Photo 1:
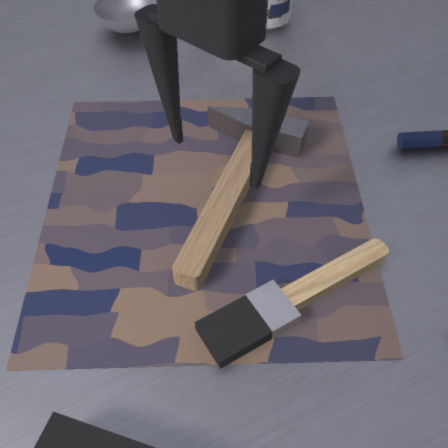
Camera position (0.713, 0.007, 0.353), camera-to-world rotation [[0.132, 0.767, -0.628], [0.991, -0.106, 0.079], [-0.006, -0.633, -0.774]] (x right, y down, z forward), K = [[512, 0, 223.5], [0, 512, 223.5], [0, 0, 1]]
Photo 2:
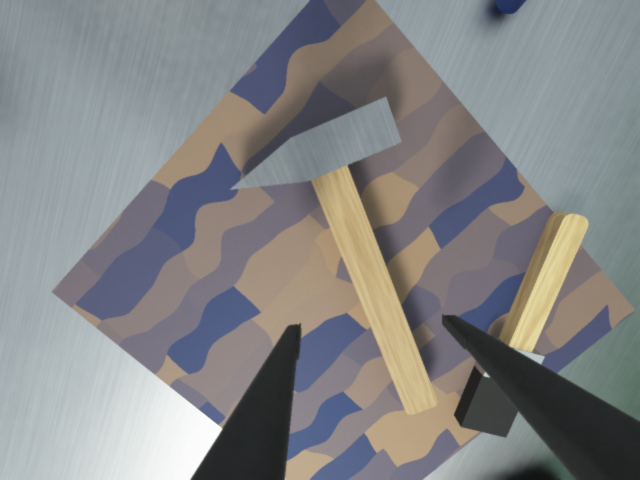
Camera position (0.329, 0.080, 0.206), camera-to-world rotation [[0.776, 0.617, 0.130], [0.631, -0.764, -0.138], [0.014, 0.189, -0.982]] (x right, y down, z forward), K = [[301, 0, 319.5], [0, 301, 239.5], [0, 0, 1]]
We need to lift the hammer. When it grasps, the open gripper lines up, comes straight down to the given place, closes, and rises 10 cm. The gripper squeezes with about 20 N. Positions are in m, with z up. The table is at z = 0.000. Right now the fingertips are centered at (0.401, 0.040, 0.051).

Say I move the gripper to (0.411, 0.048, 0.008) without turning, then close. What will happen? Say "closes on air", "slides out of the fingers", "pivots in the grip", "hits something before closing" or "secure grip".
pivots in the grip
